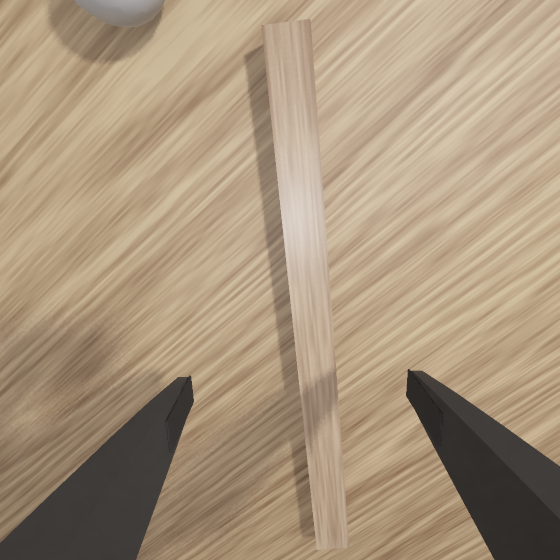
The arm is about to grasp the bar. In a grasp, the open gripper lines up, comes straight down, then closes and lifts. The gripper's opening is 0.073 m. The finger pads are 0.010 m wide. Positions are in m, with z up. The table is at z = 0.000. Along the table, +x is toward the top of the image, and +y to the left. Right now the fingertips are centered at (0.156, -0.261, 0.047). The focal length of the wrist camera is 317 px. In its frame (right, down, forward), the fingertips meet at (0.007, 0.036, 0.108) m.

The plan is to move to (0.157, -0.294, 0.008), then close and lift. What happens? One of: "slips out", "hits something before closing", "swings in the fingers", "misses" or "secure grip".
secure grip

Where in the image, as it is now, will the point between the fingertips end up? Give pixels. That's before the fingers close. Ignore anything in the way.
(365, 335)

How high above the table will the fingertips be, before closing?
0.008 m
